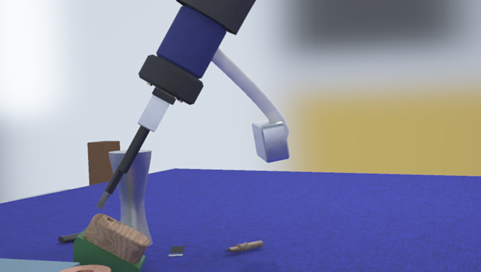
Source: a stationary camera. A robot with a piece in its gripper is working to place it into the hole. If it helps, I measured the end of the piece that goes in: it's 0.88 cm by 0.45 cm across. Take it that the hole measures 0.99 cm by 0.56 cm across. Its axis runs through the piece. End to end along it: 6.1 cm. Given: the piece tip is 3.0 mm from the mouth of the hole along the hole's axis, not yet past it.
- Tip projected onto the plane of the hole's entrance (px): [97, 211]

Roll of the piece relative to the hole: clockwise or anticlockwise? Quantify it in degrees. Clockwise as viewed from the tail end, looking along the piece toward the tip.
Hard to tell from this view: somewhere between 19° clockwise and 28° anticlockwise. A closer look or another angle would help.

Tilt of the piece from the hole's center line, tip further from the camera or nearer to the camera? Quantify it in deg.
13° nearer

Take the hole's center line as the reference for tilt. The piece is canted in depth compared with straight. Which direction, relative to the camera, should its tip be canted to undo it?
Away from the camera
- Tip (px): [99, 208]
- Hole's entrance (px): [110, 219]

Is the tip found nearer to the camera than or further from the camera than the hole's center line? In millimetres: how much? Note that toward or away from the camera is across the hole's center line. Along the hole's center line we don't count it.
Hard to tell from this view: somewhere between 1.0 mm nearer and 13.0 mm further. I'd look again from closer, or from another side.
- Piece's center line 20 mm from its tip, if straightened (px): [109, 188]
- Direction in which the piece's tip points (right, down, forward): [-0.46, 0.86, -0.21]

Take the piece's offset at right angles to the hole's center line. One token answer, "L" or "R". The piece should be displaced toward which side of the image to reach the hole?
R
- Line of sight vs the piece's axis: 89°
